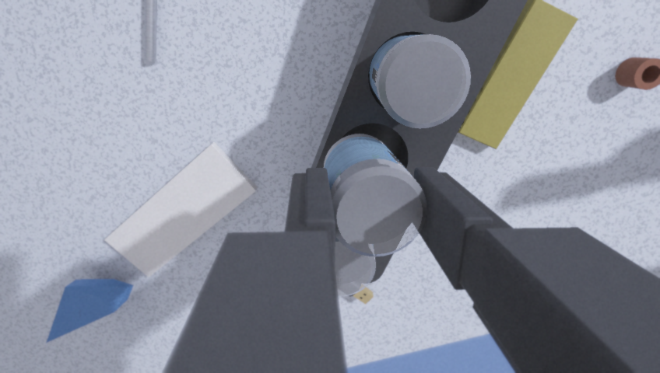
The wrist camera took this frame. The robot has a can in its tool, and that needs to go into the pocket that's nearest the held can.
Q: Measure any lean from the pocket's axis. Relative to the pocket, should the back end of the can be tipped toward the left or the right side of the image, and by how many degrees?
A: Toward the left side, 5.3 degrees

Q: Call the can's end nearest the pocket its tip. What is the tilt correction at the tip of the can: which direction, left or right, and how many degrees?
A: Right, 5.3°

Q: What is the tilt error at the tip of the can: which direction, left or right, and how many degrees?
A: Left, 5.3°

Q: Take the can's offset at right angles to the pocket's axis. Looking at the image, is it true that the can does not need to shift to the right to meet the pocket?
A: No

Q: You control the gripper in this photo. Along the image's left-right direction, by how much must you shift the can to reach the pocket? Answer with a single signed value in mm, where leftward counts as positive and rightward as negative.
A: -6 mm

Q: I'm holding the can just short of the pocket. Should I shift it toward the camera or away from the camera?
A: I should shift it toward the camera.

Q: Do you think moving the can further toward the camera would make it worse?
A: No

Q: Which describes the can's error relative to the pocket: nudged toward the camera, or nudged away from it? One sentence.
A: It's nudged away from the camera.
